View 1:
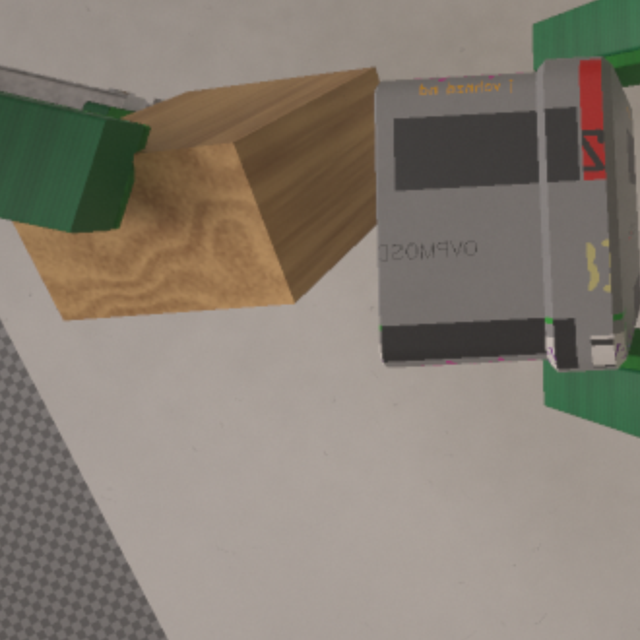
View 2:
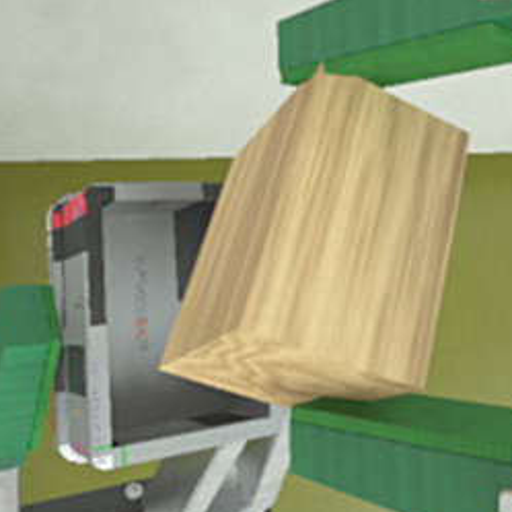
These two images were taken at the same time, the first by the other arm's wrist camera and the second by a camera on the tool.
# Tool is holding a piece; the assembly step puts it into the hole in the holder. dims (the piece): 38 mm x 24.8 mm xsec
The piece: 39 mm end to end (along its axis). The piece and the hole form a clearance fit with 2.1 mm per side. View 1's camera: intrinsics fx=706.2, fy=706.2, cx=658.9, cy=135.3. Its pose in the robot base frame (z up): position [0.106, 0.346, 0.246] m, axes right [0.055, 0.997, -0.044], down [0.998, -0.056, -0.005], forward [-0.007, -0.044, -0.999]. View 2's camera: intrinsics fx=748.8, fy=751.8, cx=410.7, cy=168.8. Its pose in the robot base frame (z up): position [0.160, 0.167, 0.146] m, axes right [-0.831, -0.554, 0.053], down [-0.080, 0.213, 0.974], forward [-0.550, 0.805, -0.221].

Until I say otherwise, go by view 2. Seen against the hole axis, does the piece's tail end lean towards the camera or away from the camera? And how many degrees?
towards, 2.0 degrees
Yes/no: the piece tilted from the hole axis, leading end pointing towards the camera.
no
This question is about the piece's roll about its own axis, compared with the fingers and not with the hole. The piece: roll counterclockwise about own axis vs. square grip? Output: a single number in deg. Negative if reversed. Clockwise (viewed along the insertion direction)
-24.4
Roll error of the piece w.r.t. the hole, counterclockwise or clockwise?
clockwise
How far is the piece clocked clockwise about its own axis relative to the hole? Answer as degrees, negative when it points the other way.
+24.9
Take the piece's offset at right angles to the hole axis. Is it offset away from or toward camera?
Away
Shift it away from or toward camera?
Toward
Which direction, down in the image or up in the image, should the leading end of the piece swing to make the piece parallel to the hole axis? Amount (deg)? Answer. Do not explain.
up, 9.0 degrees
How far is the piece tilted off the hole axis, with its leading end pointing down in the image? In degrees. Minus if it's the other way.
+9.0
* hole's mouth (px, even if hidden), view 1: (440, 216)
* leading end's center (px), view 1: (340, 171)
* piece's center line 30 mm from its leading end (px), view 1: (178, 188)
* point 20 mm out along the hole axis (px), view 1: (312, 223)
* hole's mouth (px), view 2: (189, 312)
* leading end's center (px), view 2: (267, 281)
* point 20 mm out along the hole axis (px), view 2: (228, 309)
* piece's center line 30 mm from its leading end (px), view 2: (341, 235)
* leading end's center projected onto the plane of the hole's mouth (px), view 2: (230, 286)
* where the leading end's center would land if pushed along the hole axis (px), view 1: (447, 165)
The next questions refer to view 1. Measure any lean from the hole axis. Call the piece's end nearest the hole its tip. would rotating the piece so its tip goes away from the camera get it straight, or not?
yes
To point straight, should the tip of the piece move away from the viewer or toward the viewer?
away
